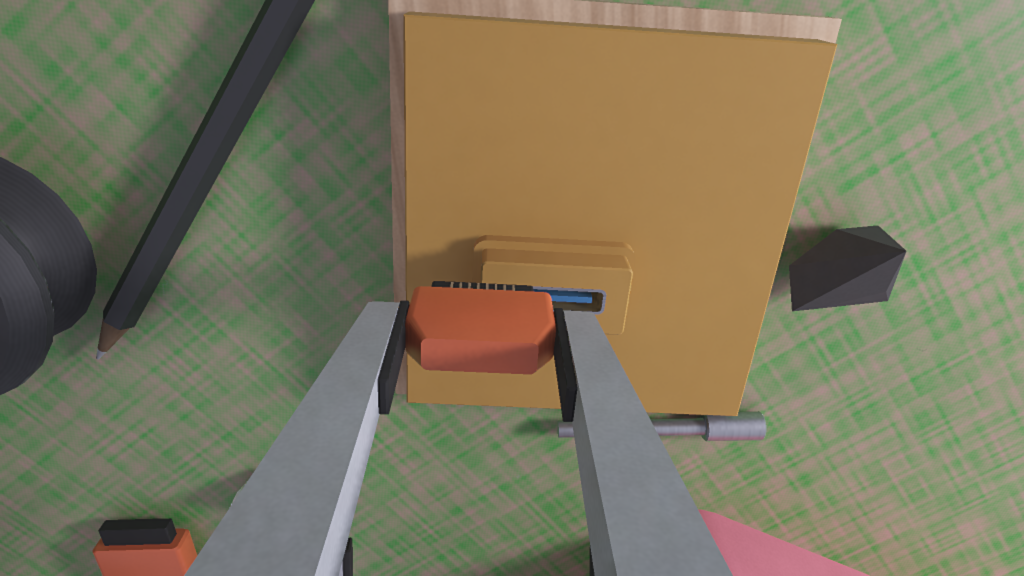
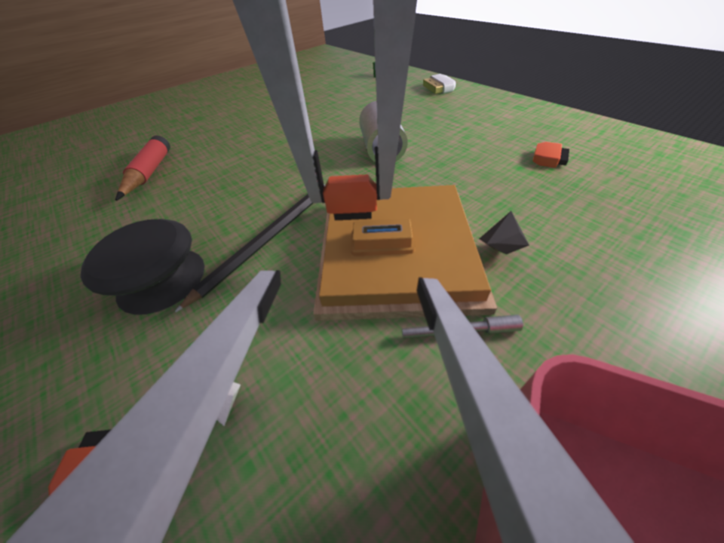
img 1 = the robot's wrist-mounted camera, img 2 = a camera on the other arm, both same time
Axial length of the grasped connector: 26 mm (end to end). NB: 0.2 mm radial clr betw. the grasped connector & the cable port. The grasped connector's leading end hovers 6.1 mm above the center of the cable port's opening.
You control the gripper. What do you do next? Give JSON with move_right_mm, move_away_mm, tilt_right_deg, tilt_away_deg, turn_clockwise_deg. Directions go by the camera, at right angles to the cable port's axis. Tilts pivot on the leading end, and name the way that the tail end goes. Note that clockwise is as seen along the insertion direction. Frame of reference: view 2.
{"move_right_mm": 16.3, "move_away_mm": -4.9, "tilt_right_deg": 0, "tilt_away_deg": 0, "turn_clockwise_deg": 0}
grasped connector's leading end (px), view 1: x=482, y=292
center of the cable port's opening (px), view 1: x=554, y=299
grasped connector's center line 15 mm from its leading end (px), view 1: x=480, y=327
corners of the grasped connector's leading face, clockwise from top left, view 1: x=432, y=280, x=533, y=285, x=531, y=304, x=431, y=299
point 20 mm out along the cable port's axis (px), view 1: x=562, y=346
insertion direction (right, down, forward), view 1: [-0.02, -0.45, 0.89]
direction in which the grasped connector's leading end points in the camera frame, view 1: [-0.02, -0.45, 0.89]
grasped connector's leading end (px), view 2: x=353, y=217
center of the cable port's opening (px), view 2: x=382, y=228
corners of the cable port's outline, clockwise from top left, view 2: x=363, y=226, x=400, y=225, x=401, y=230, x=363, y=232
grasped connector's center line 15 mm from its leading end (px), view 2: x=350, y=195
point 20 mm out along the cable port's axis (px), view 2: x=381, y=200
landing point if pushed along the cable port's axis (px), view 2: x=354, y=225
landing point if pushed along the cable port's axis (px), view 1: x=483, y=280
